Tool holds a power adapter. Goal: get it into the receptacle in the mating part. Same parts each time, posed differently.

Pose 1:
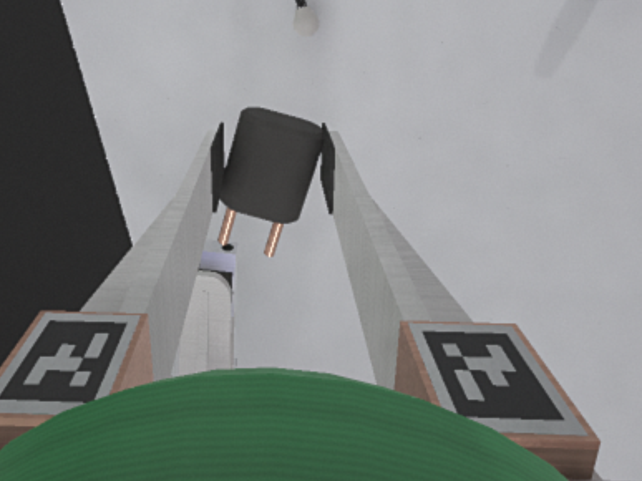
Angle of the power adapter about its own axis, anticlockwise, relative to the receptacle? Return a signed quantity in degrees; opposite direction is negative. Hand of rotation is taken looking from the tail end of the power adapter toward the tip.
3

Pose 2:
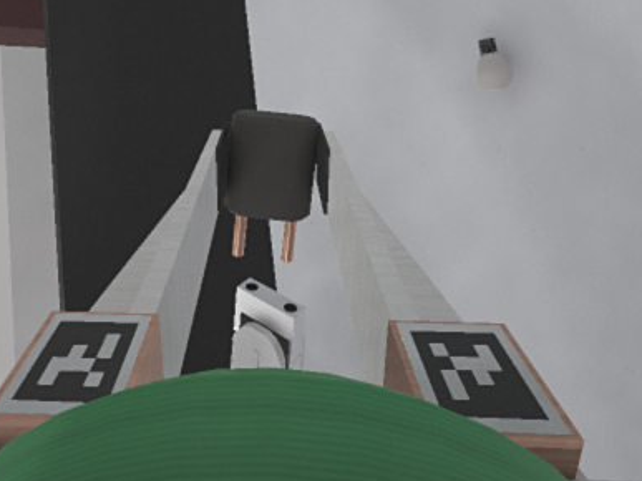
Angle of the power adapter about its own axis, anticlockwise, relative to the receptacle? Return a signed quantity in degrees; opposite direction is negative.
34

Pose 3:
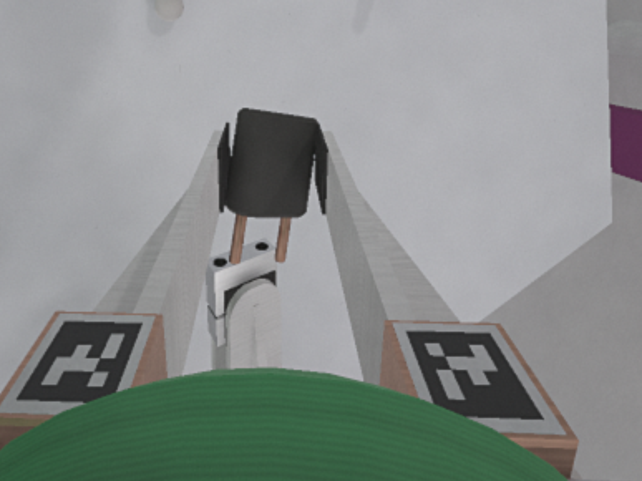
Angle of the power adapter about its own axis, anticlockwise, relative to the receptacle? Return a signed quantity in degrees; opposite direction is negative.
-5

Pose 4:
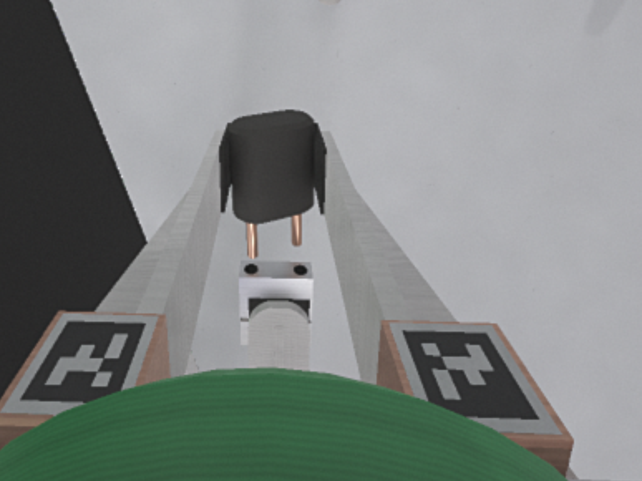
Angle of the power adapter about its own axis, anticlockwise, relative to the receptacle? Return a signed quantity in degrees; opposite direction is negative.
22

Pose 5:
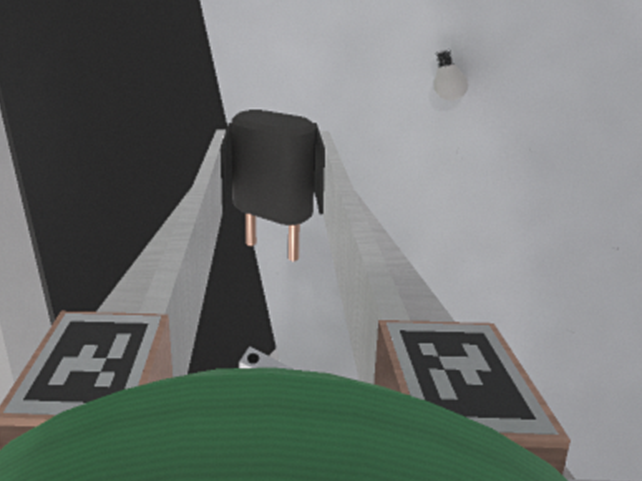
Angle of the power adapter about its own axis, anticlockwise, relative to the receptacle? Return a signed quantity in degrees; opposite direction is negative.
0

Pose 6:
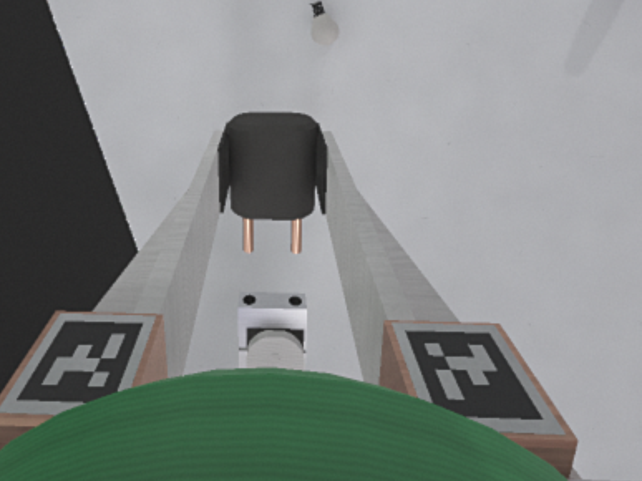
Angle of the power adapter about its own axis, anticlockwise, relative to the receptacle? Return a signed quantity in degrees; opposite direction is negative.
0

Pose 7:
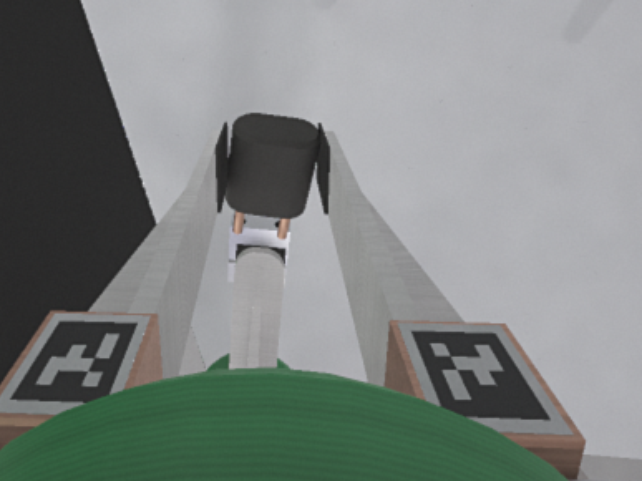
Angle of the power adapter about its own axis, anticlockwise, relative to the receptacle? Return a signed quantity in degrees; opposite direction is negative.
2

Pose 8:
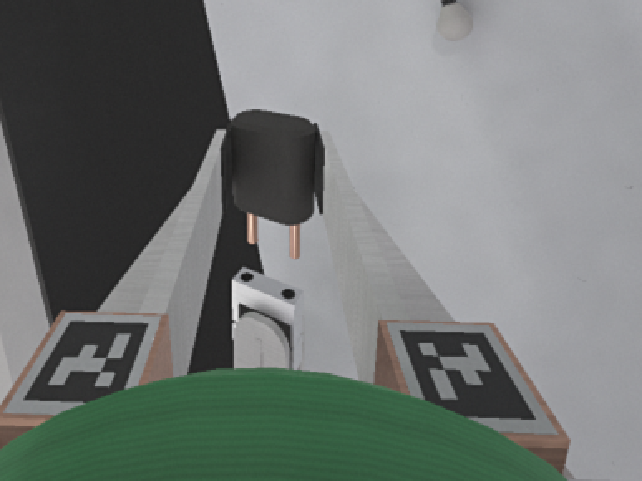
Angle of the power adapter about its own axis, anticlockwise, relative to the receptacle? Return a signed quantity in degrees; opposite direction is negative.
-1
